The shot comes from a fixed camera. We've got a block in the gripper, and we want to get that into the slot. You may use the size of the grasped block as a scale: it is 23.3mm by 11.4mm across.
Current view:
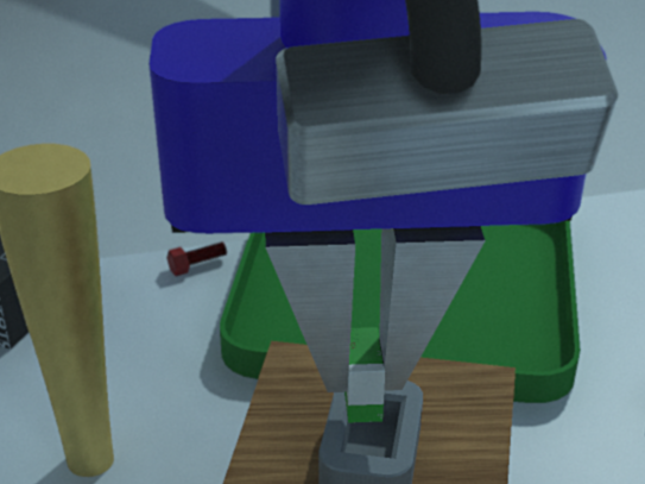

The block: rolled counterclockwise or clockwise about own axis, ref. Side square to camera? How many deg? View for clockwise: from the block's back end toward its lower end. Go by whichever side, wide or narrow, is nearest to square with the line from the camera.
6.4° counterclockwise

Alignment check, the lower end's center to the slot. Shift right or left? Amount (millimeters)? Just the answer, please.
3.6 mm right

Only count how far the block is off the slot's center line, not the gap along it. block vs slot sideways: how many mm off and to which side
3.6 mm, left

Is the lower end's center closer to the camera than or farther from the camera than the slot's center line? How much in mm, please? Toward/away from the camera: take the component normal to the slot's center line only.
0.5 mm farther

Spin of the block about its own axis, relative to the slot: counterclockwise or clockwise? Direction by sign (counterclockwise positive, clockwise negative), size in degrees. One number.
13.3

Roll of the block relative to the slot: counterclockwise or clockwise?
counterclockwise
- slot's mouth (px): [371, 422]
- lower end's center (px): [362, 399]
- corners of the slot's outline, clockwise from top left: [353, 392], [401, 398], [391, 454], [340, 448]
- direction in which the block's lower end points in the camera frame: [0.00, 0.77, 0.64]
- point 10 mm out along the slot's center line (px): [372, 400]
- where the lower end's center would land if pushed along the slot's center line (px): [361, 421]
